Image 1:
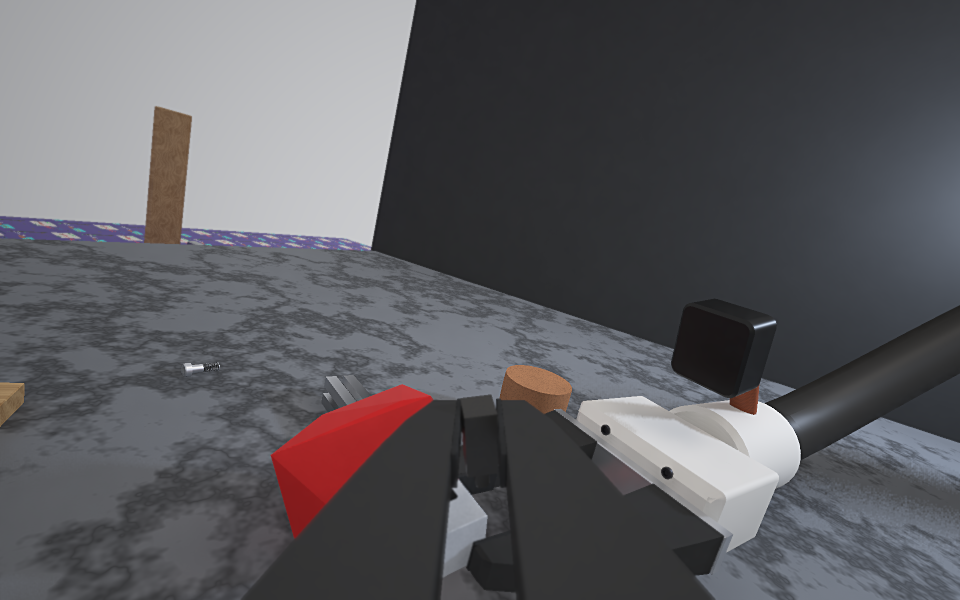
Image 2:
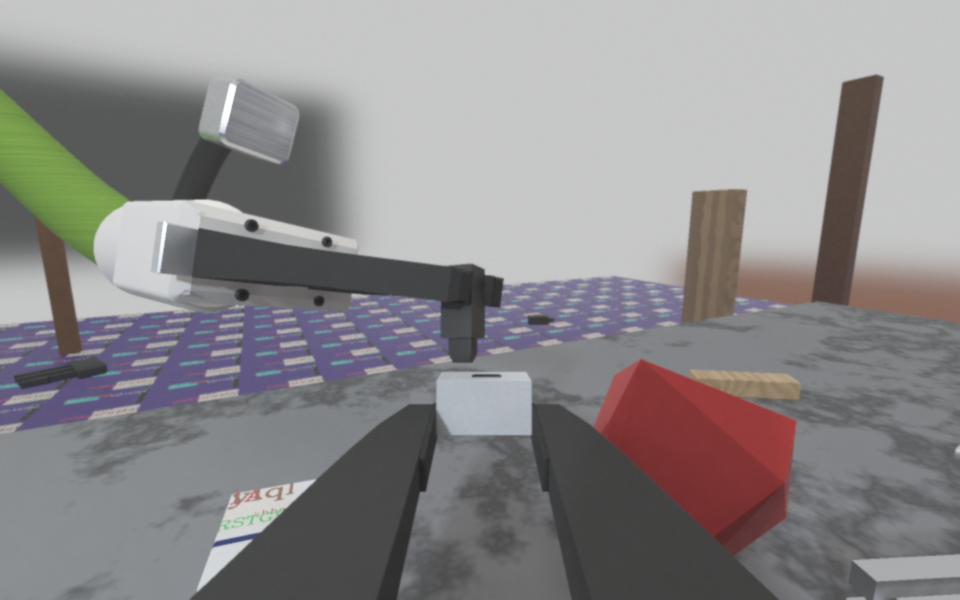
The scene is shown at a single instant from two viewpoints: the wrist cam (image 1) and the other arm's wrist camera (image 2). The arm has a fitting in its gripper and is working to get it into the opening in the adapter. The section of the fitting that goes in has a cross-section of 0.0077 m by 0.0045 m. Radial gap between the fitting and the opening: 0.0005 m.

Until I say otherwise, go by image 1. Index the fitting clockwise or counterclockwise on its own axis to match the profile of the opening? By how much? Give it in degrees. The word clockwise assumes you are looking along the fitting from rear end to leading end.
counterclockwise, 23 degrees
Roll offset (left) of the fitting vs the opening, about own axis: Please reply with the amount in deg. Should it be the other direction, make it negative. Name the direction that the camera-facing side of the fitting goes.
23
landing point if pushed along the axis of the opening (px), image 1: (479, 495)
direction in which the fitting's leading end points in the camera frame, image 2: [0.00, 0.99, -0.13]
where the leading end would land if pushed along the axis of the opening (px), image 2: (462, 381)
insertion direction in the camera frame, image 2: [0.00, 1.00, 0.00]
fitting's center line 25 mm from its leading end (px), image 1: (478, 415)
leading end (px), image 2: (462, 362)
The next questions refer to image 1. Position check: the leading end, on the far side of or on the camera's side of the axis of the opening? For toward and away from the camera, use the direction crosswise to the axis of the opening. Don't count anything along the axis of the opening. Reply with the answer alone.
camera's side
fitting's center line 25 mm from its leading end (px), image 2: (463, 278)
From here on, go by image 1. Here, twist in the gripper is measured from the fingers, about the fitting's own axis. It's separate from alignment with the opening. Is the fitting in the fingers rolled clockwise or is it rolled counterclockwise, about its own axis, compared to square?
counterclockwise
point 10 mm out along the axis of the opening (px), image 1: (445, 465)
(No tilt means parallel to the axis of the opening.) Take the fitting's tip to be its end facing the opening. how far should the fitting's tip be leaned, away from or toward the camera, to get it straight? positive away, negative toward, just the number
-4°
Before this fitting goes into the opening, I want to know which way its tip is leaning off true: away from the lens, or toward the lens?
Away from the lens
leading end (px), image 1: (481, 481)
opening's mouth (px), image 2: (486, 375)
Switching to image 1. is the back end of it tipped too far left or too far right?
left
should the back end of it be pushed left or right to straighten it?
right
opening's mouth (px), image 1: (443, 491)
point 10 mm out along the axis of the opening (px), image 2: (486, 344)
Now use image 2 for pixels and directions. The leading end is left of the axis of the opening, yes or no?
yes
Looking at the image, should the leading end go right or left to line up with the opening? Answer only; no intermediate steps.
right
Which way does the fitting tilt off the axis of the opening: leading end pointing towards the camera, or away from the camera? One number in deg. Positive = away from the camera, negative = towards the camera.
-7
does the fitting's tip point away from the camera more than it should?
no
